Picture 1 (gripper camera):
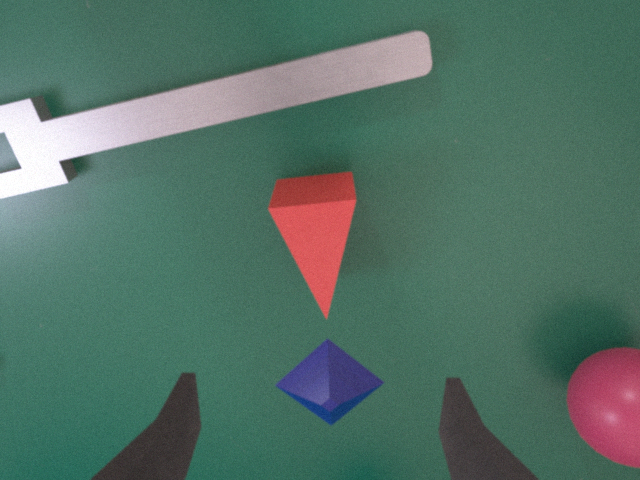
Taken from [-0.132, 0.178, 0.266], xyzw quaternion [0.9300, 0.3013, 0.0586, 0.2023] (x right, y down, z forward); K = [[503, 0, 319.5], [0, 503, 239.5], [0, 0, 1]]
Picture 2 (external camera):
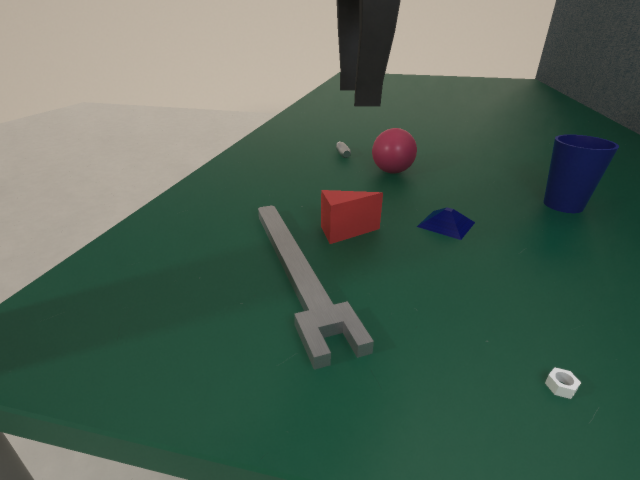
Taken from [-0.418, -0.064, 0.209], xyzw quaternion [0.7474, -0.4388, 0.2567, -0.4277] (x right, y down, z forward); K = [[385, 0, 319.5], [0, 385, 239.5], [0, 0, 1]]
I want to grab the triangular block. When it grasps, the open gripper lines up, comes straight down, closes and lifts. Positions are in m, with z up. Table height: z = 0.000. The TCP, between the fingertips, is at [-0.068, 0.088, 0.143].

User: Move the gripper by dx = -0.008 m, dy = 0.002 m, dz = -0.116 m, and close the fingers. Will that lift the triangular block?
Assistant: Yes

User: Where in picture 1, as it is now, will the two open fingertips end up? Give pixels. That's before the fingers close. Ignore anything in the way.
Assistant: [239, 234] and [386, 236]

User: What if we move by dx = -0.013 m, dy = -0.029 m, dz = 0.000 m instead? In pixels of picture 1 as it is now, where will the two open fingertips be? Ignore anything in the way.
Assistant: [119, 437] and [352, 442]

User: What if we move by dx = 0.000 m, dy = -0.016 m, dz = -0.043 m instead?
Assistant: [203, 350] and [393, 354]
